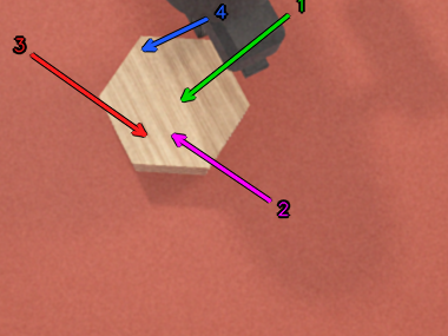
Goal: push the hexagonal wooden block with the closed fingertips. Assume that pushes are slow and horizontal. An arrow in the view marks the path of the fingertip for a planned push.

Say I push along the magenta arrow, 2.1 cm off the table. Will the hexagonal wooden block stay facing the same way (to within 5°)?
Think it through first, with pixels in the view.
The push goes from (269, 200) to (174, 135).
In the view, it goes mostly left.
The center of mass is at (174, 107).
The push's line passes below the center of mass.
Pushing left, below the center of mass, turns it clockwise.
Answer: No
